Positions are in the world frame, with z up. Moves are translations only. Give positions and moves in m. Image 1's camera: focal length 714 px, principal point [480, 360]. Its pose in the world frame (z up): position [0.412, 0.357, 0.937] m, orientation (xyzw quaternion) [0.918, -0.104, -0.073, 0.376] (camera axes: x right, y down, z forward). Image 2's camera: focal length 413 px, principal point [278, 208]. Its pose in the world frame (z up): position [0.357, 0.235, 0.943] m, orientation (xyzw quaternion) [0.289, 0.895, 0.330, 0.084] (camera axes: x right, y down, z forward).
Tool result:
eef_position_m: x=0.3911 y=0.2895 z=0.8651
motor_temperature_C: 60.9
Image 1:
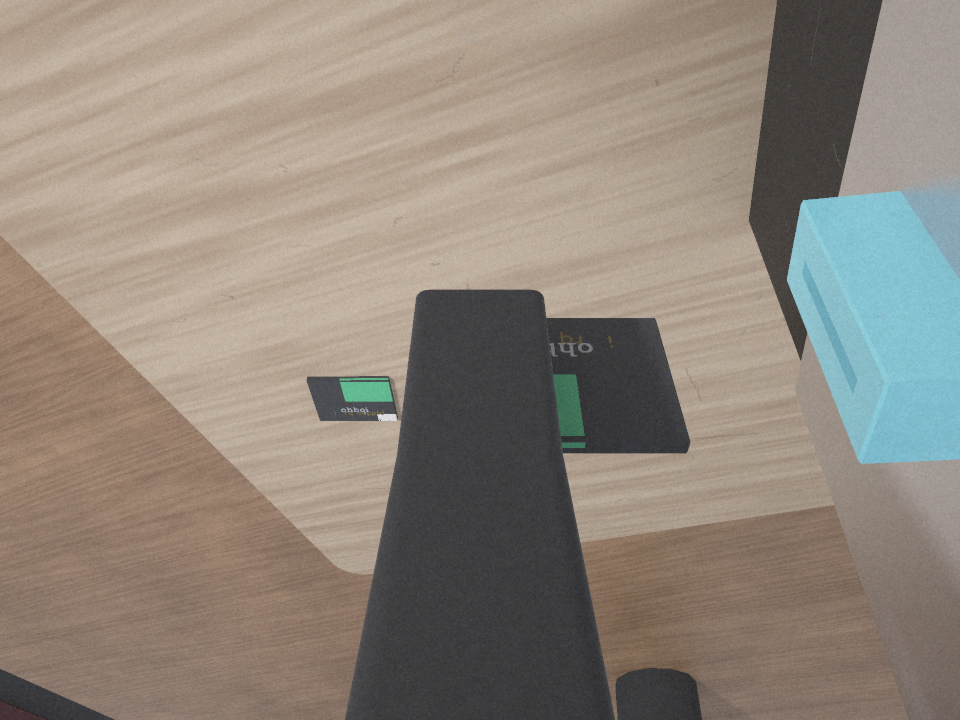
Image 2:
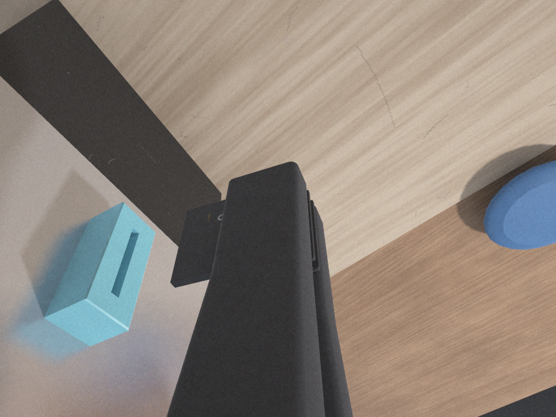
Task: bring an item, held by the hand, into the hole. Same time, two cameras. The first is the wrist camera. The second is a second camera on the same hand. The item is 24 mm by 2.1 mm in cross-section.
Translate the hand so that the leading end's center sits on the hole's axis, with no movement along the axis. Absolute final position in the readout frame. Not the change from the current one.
x=0.3913 y=0.2912 z=0.8576
